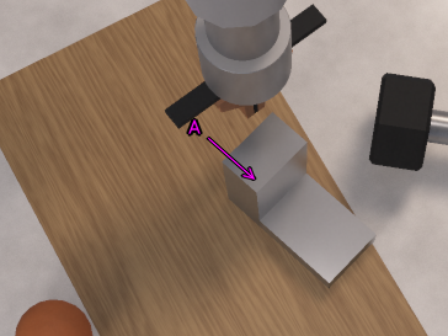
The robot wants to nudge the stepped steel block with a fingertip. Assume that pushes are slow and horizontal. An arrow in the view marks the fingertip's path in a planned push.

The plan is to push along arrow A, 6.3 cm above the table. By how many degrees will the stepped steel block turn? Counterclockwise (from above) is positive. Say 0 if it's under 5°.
10
